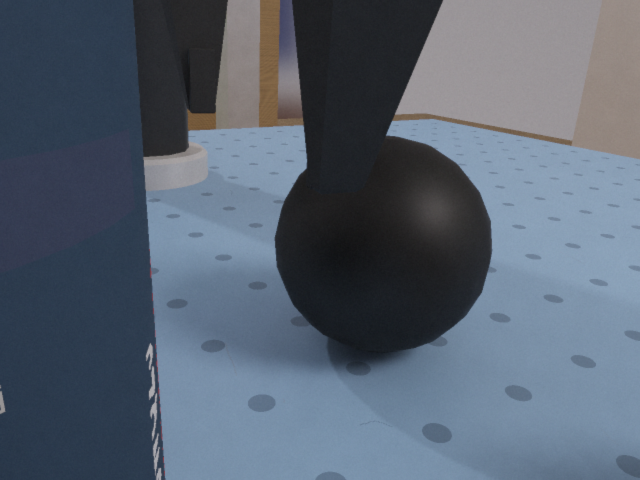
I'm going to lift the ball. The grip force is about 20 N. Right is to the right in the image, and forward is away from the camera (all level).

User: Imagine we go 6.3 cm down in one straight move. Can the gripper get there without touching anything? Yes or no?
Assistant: Yes
